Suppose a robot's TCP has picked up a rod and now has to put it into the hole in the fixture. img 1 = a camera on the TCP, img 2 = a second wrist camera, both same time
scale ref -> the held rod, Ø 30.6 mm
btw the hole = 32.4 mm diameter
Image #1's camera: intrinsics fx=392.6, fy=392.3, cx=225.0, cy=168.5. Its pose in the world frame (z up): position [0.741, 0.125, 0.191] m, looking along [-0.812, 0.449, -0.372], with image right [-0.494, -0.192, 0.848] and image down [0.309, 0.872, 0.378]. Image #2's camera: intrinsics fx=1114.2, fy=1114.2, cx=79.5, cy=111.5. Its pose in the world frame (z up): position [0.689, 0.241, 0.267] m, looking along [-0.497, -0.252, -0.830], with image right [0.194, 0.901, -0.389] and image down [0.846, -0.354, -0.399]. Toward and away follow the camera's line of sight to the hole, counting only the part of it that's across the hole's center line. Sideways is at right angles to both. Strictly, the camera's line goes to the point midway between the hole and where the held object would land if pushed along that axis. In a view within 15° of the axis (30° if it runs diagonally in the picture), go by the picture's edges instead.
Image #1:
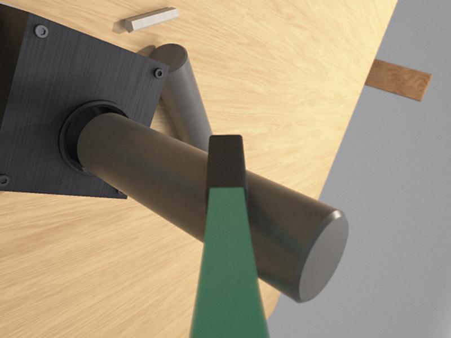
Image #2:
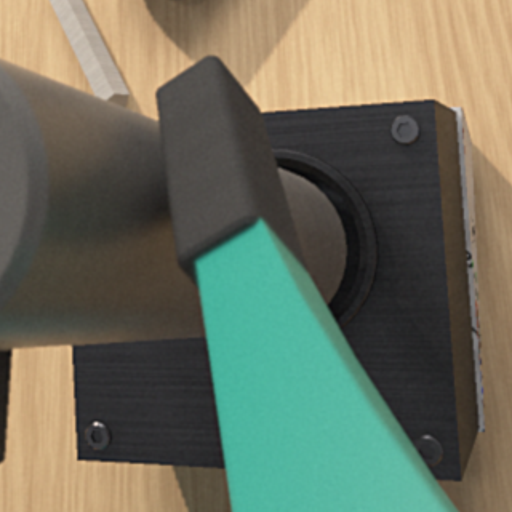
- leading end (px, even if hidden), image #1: [105, 143]
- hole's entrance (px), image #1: [100, 139]
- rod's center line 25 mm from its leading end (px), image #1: [136, 159]
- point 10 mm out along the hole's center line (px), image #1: [109, 146]
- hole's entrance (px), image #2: [274, 248]
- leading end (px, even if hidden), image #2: [267, 250]
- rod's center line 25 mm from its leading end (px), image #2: [223, 243]
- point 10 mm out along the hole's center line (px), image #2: [261, 252]
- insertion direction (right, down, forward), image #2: [0.40, 0.05, 0.92]
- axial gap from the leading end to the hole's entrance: 5.7 mm
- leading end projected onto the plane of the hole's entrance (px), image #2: [274, 248]
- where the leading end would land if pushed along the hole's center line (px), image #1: [100, 139]
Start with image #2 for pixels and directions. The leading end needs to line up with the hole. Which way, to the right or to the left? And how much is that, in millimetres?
0.0 mm
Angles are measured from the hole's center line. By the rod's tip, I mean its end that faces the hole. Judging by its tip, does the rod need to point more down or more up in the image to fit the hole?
up
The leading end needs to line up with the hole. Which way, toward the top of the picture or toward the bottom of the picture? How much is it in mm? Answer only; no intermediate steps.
0.1 mm down
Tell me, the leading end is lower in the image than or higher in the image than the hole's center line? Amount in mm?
0.1 mm higher
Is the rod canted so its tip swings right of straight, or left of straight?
Right
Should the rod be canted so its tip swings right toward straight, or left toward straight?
Left
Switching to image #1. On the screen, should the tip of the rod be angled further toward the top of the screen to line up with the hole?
Yes
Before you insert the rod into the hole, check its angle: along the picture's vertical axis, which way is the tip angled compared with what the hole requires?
Down
